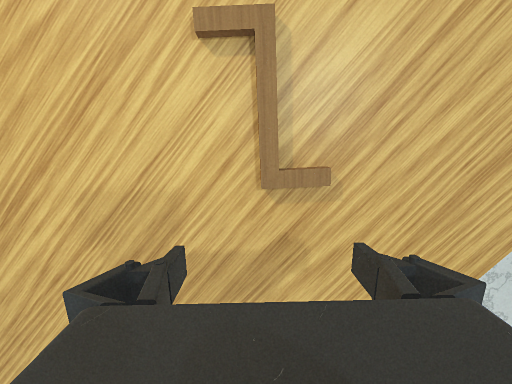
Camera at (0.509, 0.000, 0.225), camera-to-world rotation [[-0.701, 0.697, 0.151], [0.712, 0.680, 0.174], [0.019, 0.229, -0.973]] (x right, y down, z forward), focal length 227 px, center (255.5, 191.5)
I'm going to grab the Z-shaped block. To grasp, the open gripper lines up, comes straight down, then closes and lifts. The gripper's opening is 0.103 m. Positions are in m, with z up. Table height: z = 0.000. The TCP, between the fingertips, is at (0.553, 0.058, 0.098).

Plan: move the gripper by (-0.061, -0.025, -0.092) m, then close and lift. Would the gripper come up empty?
No.

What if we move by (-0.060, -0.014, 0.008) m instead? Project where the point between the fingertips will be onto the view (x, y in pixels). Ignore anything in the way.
(332, 175)

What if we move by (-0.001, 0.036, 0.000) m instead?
(310, 292)

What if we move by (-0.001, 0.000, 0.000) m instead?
(271, 257)

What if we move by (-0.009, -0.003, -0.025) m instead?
(272, 230)
